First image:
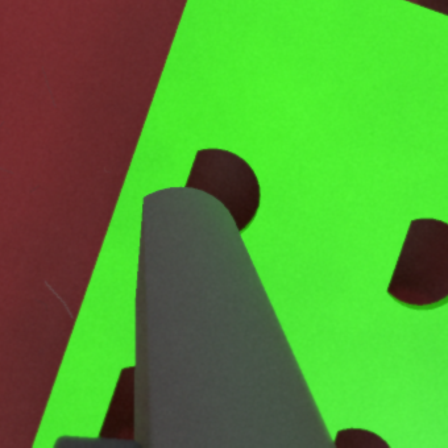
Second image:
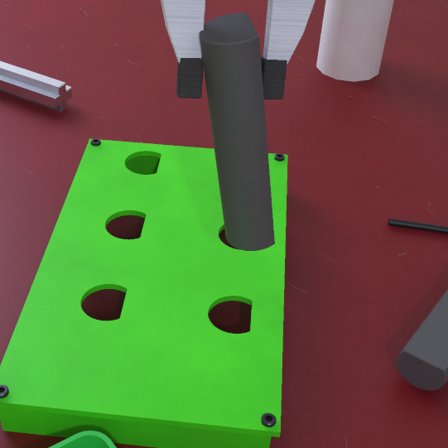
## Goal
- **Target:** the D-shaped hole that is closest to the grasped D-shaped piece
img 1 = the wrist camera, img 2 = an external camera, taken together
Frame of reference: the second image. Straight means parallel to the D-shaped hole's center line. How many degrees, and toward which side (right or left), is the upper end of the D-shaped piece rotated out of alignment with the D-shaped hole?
9° to the left
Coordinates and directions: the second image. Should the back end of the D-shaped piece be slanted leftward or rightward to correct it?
It should be slanted rightward.
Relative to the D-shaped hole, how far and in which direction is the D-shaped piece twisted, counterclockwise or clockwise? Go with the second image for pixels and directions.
It's twisted 14° counterclockwise.
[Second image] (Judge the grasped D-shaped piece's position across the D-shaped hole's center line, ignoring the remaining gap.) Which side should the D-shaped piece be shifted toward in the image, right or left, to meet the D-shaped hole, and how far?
Left, 5.2 mm
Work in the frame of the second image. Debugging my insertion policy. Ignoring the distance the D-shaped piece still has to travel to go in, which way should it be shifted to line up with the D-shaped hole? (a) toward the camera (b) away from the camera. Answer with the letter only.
b
